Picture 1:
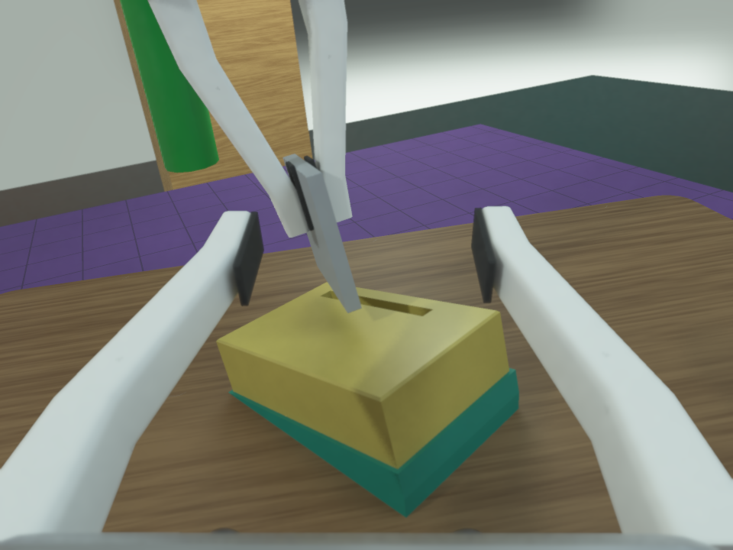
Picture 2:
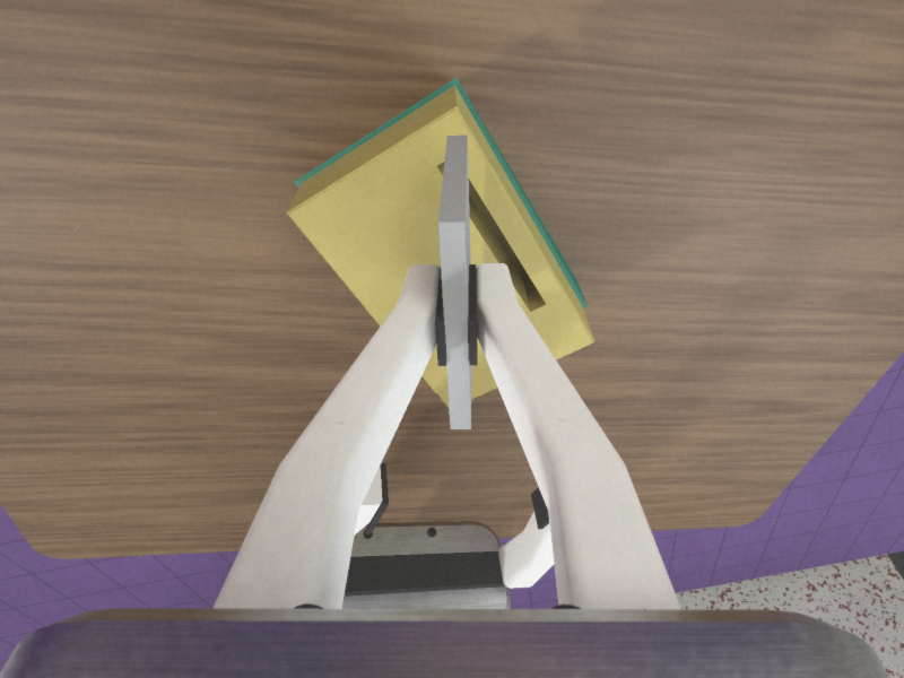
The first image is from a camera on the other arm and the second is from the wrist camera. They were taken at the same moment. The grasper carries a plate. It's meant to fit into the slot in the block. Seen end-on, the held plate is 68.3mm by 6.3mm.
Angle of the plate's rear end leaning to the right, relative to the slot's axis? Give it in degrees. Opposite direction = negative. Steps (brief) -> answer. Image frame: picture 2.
Leading end at (460, 234)
50 mm back along its center line: (457, 319)
If it were straight, that would be at (465, 315)
The difference has a component of 8.9 px to the left
At about 3.63 px/mm, that's 8.9 / 3.63 = 2.5 mm
Its rear end leans asin(2.5 / 50) = 3° that way, so its leading end points to the right
Final answer: -3

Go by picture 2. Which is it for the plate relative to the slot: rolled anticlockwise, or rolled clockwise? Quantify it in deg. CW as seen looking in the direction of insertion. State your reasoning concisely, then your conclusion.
Across its leading end, its midline runs from (451, 234) to (469, 234)
Matched to the slot, that would run from (452, 238) to (468, 230)
So it's rolled about 29° clockwise
Final answer: 29° clockwise

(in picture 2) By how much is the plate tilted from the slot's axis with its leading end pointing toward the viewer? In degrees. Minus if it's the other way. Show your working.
Leading end at (460, 234)
50 mm back along its center line: (457, 319)
If it were straight, that would be at (465, 315)
The difference has a component of 3.9 px away from the viewer
At about 3.02 px/mm, that's 3.9 / 3.02 = 1.3 mm
Its rear end leans asin(1.3 / 50) = 1° that way, so its leading end points toward the viewer
Final answer: 1

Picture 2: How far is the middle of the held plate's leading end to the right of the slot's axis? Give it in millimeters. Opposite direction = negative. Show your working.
Leading end at (460, 234), slot at (495, 240)
Gap along the axis ≈ 10.2 mm
Pushed straight in, it lands at (459, 221)
Its miss has a component of 33.3 px to the left
Scale that way ≈ 2.79 px/mm
Offset = 33.3 / 2.79 = 11.9 mm
Final answer: -11.9

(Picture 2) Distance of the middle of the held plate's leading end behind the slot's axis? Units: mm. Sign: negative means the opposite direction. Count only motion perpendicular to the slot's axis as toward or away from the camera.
-9.0

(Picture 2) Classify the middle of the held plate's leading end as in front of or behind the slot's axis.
in front

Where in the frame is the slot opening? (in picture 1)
(371, 302)

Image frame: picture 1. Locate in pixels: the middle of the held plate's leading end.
(337, 285)

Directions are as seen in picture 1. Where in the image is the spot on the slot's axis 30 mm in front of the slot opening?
(357, 241)

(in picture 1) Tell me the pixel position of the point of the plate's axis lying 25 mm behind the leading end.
(322, 236)

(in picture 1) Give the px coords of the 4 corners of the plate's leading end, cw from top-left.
(317, 266), (328, 262), (361, 308), (347, 313)

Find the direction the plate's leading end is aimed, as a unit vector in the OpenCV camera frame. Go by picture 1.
[0.26, 0.90, 0.36]

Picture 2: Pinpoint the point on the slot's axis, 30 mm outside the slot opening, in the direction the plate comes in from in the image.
(502, 282)

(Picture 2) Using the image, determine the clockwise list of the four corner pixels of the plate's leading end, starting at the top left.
(447, 135), (467, 134), (471, 315), (455, 316)

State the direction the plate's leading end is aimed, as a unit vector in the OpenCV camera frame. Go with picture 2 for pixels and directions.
[0.02, -0.60, 0.80]

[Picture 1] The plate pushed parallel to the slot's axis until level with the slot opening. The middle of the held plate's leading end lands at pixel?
(342, 304)
